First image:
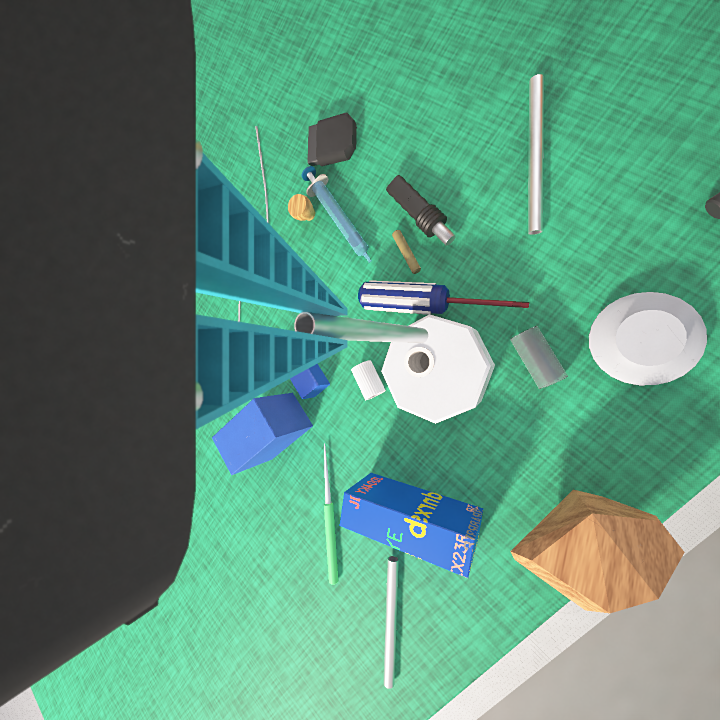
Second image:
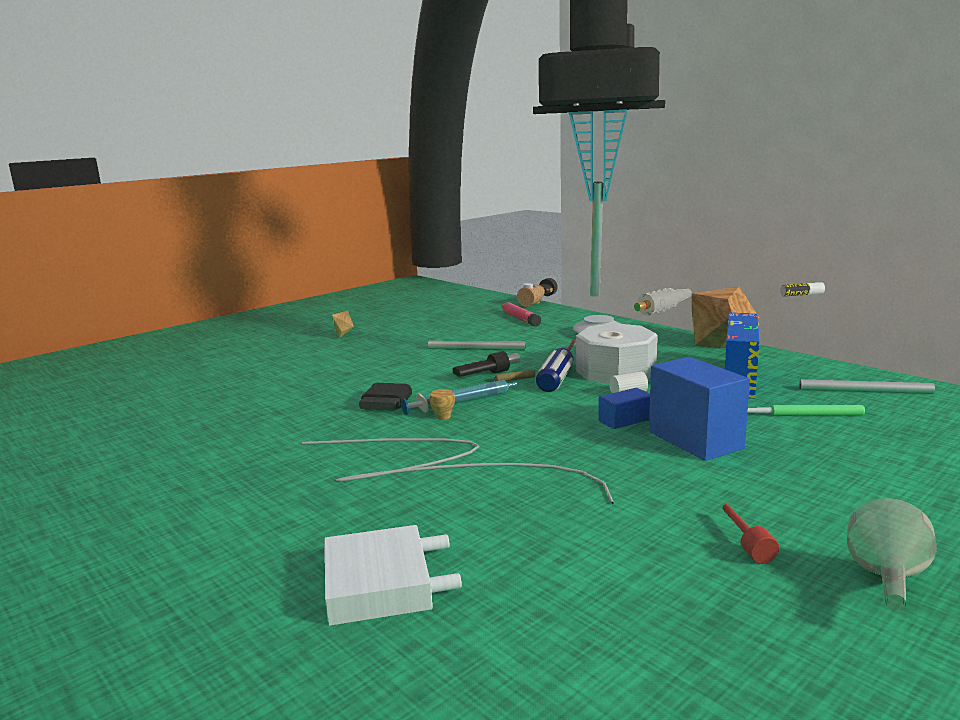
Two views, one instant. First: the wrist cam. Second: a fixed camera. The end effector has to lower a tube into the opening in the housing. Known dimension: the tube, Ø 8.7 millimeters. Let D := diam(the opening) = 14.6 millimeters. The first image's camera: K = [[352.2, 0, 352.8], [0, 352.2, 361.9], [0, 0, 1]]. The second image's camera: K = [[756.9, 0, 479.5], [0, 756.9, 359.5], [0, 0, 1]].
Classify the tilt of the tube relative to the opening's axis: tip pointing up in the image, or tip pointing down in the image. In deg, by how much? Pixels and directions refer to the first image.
up, 1 degree
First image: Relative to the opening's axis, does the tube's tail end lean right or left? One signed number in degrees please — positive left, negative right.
+7
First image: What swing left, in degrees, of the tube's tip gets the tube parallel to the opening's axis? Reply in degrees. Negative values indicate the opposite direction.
+7
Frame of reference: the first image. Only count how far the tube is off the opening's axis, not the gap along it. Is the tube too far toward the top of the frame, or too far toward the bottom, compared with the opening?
Too far toward the top
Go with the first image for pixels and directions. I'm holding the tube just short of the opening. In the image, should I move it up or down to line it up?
down
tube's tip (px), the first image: (421, 335)
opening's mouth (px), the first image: (418, 362)
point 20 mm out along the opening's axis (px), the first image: (409, 362)
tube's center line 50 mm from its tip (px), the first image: (378, 331)
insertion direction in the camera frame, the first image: [0.44, -0.01, 0.90]
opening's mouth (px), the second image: (611, 334)
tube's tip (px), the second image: (594, 295)
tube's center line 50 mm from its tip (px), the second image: (596, 240)
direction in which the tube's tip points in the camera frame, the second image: [0.04, 0.91, 0.42]
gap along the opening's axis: 33 mm
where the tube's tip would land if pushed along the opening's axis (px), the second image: (594, 330)
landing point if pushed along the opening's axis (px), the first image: (434, 338)
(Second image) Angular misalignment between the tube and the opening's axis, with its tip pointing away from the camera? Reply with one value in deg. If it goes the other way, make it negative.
+7
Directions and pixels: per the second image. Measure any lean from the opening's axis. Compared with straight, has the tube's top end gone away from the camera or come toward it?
Toward
